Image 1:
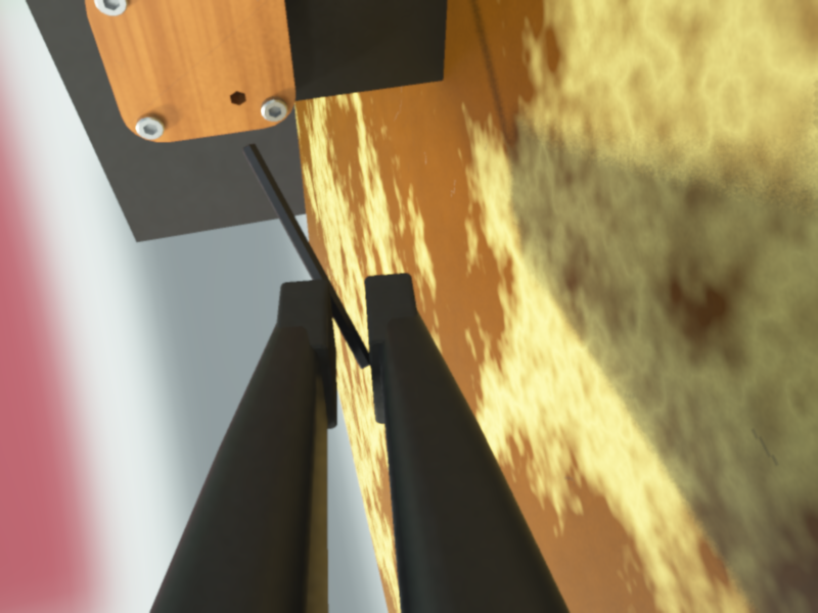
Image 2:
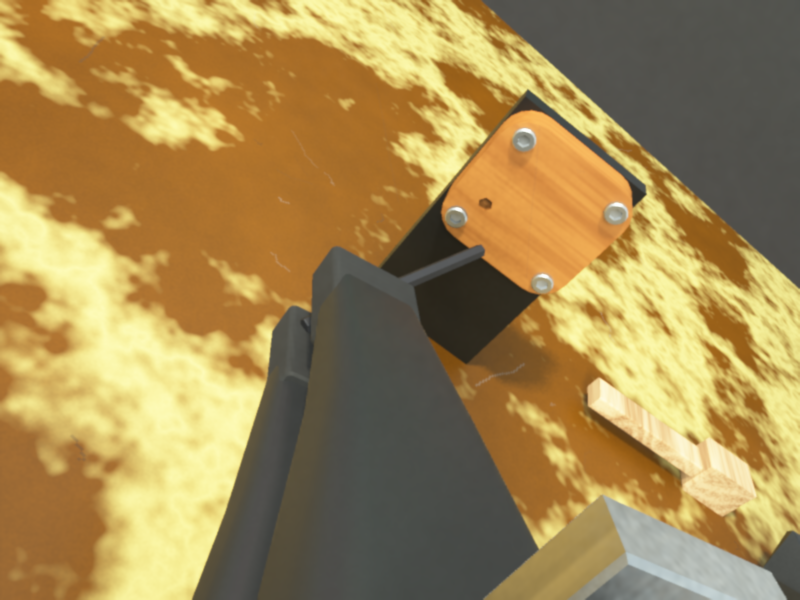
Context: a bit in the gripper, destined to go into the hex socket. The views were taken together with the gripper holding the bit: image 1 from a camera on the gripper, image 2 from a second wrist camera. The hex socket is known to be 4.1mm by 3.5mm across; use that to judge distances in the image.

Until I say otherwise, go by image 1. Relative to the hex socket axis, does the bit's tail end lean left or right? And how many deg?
Right, 17°
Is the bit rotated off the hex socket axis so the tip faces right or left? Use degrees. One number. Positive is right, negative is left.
-17
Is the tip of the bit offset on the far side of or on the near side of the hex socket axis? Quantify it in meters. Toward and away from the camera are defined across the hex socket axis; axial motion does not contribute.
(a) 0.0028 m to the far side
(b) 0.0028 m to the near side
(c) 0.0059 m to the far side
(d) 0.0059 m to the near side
b
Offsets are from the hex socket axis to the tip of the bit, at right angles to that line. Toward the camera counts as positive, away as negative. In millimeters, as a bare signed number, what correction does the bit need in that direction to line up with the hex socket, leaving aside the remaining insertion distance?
-2.8
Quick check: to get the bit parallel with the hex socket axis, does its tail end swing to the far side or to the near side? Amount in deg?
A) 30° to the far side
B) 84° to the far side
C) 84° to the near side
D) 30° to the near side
D
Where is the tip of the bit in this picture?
(248, 147)
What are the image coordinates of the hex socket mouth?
(238, 98)
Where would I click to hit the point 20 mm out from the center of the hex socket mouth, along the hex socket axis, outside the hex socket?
(248, 151)
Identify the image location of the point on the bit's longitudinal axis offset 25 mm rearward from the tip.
(304, 250)
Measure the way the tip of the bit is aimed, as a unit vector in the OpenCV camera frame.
[-0.49, -0.87, 0.10]
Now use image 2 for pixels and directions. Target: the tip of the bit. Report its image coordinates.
(481, 250)
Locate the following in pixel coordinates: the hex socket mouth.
(485, 204)
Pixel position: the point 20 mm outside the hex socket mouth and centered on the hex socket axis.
(473, 238)
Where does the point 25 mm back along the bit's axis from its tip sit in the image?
(405, 282)
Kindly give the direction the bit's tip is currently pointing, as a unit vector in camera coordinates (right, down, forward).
[0.73, -0.32, 0.60]
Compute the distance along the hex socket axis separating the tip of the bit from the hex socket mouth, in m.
0.0223 m
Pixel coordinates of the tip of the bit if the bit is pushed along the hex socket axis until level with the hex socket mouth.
(493, 211)
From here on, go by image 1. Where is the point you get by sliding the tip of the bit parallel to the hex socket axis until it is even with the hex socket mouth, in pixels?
(236, 87)
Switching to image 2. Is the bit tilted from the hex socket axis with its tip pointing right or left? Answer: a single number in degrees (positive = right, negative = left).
34
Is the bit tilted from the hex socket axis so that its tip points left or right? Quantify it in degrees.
Right, 34°
